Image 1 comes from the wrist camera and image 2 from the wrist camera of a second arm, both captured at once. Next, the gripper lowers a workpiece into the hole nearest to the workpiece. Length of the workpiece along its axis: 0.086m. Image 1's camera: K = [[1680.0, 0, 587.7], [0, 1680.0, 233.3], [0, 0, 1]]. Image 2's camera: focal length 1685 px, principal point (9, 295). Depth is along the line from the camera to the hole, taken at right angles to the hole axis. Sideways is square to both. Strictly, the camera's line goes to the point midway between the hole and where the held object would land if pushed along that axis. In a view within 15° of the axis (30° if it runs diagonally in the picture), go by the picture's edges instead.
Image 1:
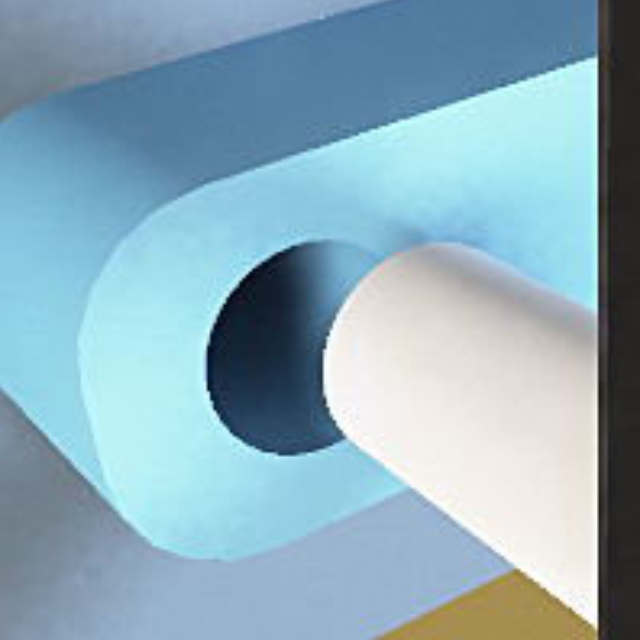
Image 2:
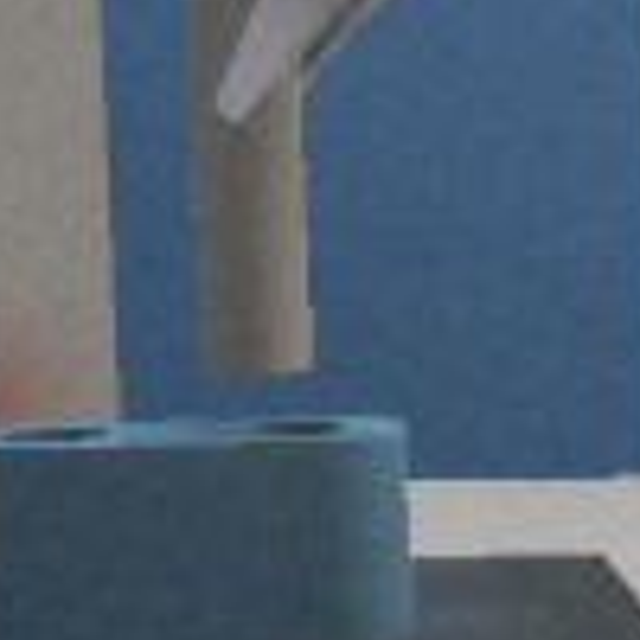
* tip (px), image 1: (425, 351)
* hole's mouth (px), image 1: (311, 349)
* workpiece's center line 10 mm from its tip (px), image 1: (506, 402)
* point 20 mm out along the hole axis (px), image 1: (459, 452)
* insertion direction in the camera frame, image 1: [-0.59, -0.27, 0.76]
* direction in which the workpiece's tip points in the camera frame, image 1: [-0.59, -0.27, 0.76]
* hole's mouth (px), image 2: (290, 428)
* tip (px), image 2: (257, 369)
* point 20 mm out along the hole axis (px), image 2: (284, 294)
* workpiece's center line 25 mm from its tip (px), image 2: (249, 200)
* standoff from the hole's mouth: 9.1 mm
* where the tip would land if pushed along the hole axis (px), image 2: (260, 430)
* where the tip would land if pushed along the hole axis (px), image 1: (361, 311)

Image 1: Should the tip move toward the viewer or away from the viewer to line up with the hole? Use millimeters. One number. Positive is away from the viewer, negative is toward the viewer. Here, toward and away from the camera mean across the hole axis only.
-1.7

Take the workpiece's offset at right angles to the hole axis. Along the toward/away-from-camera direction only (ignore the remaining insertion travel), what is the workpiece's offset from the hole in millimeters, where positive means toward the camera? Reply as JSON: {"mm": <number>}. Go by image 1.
{"mm": -1.7}

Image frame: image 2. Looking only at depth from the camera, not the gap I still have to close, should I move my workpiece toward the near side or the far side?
Toward the far side.

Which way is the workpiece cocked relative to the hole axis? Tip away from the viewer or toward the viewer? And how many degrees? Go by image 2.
0.0 degrees
